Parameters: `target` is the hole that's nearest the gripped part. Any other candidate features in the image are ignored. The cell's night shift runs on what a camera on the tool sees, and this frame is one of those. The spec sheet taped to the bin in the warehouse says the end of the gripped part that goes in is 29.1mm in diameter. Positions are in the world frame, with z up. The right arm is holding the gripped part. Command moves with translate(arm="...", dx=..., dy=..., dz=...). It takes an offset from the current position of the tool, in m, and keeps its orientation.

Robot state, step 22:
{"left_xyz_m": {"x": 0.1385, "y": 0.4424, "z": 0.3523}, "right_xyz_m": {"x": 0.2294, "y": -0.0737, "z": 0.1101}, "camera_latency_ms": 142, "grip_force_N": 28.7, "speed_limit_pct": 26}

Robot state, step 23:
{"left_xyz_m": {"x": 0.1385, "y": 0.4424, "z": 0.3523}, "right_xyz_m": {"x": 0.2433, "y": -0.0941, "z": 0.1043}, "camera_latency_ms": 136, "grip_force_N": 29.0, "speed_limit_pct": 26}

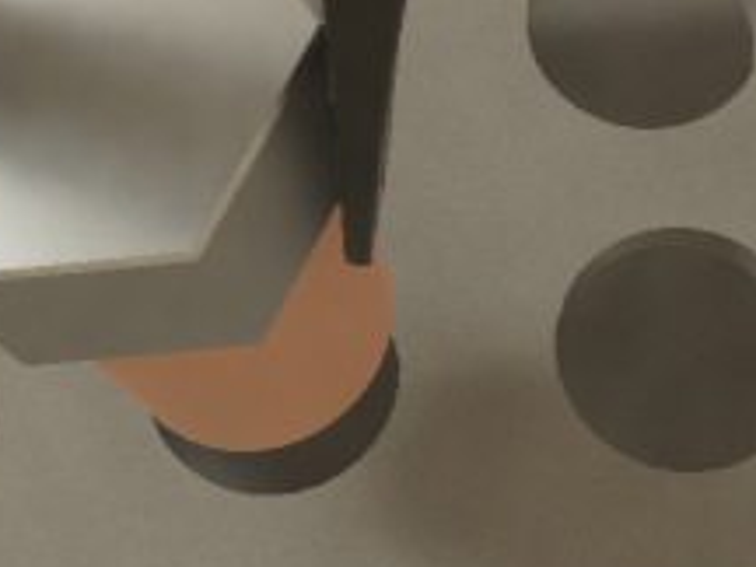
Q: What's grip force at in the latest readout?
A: 29.0 N
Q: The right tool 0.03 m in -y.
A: translate(arm="right", dx=0.0000, dy=-0.0300, dz=0.0000)
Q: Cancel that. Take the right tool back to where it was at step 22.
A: translate(arm="right", dx=-0.0139, dy=0.0204, dz=0.0058)
